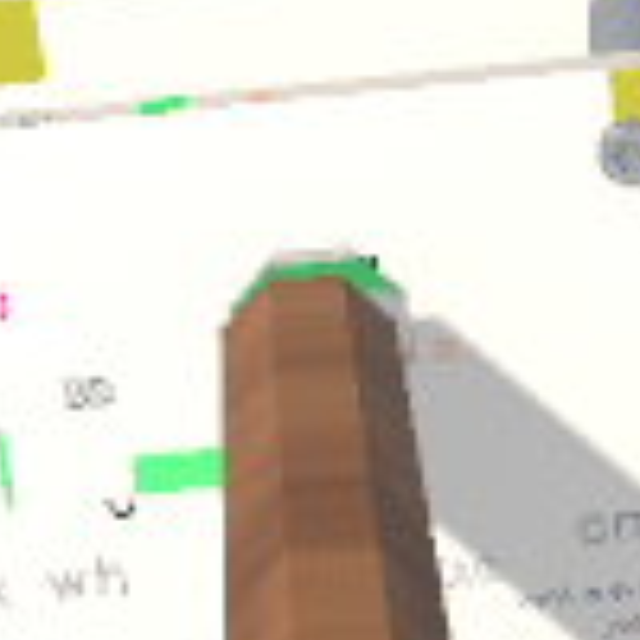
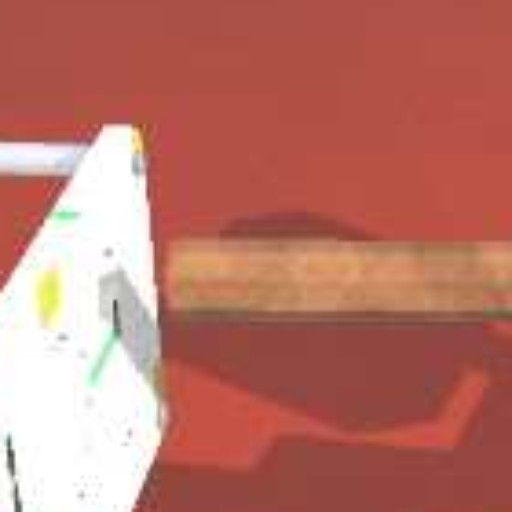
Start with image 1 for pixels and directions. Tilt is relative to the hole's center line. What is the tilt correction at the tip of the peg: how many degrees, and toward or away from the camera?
2° toward the camera
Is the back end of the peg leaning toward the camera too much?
Yes
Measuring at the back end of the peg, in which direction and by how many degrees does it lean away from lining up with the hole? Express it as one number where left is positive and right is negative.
-6°
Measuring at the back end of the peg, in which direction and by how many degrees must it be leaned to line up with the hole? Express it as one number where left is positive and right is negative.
+6°
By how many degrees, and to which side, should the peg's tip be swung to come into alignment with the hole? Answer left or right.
6 degrees, right
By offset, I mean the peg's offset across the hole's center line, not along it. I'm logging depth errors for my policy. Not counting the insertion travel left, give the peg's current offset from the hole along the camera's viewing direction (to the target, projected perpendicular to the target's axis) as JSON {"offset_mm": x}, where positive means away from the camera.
{"offset_mm": -1.7}
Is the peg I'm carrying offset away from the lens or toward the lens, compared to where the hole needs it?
It's offset toward the lens.
